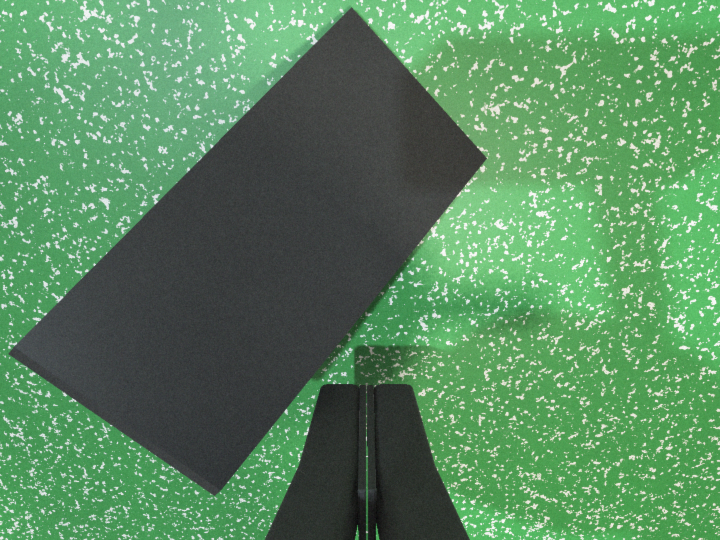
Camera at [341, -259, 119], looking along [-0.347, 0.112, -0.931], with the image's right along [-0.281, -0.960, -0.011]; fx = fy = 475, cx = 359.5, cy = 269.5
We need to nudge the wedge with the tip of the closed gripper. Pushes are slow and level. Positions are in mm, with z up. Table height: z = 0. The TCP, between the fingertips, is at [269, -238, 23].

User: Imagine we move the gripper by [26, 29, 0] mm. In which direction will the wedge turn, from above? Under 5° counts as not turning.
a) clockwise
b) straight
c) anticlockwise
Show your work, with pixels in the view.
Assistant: The push goes from [366, 413] to [214, 352].
In the view, it goes mostly left.
The center of mass is at [257, 264]. Projected to the push's height, it's at [250, 274].
The push's line passes below the center of mass.
Pushing left, below the center of mass, turns it clockwise.
Answer: a
